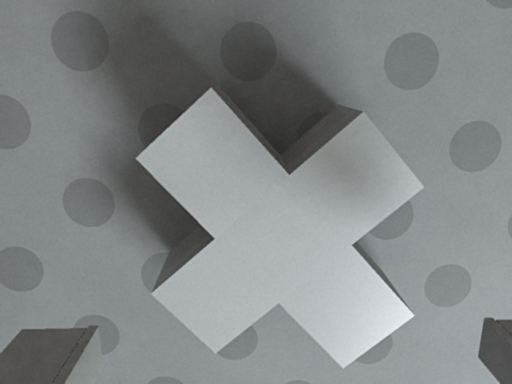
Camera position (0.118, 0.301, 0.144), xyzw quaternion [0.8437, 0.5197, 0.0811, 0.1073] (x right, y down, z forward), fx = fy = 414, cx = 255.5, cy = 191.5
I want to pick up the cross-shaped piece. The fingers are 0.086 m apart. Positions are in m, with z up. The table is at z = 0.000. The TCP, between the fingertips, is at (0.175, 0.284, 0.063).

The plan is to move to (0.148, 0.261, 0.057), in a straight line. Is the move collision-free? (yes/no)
yes

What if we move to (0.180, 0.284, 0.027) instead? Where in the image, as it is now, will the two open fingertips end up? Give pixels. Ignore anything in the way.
(150, 288) and (423, 283)

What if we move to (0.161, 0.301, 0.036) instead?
(160, 222) and (468, 218)
